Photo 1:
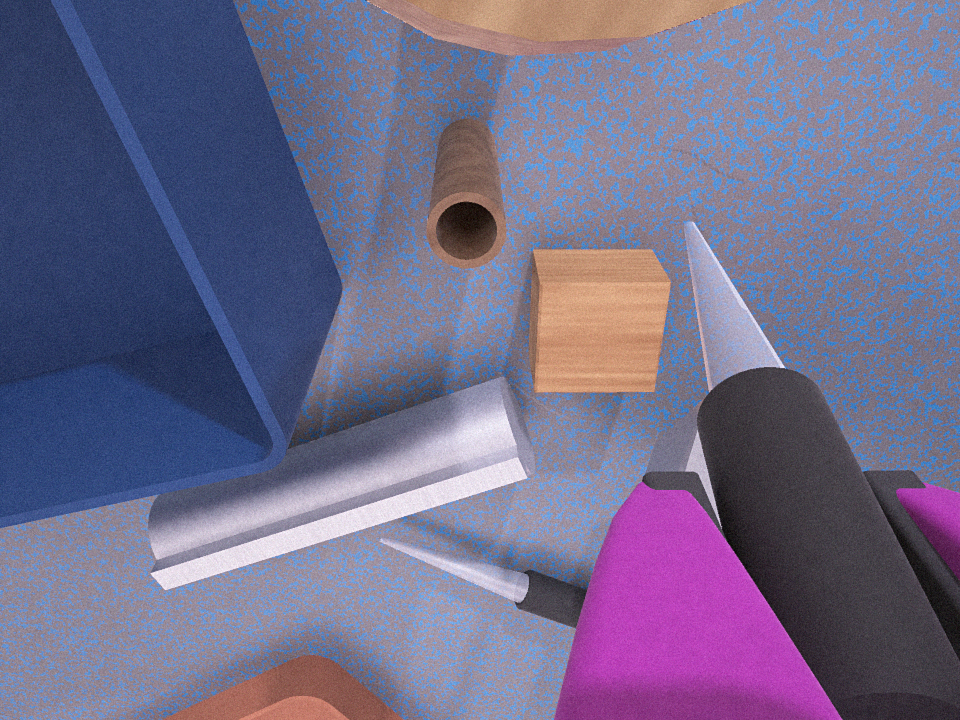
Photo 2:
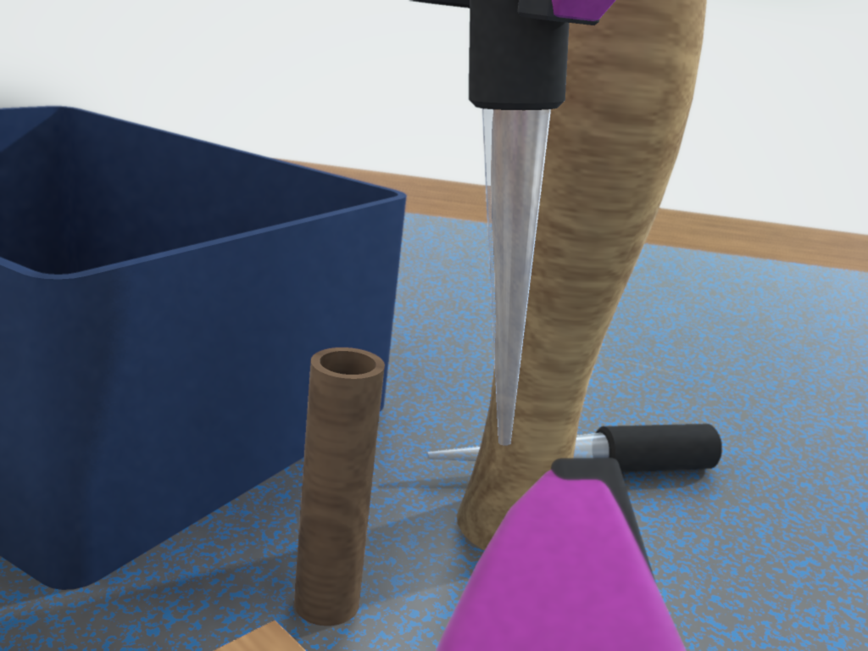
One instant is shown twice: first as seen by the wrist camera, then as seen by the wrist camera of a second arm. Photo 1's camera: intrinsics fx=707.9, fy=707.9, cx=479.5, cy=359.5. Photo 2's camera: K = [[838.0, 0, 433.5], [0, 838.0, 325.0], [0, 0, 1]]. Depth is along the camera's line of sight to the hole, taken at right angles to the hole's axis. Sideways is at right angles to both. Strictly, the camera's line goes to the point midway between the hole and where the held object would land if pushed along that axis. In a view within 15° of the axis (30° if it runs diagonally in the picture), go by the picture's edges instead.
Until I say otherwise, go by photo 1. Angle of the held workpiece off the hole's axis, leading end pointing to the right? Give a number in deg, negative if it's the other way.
7
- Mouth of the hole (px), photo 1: (466, 231)
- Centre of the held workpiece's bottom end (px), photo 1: (689, 226)
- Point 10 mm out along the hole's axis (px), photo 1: (466, 253)
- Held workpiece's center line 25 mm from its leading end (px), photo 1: (714, 295)
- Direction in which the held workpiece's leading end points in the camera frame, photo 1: [0.10, -0.55, 0.83]
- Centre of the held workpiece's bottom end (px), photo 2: (504, 442)
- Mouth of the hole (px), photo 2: (348, 362)
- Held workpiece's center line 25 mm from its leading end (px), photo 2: (509, 294)
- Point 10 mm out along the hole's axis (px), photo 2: (352, 313)
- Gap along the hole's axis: 1.2 mm
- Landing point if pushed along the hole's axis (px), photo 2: (503, 448)
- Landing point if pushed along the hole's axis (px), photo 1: (687, 224)
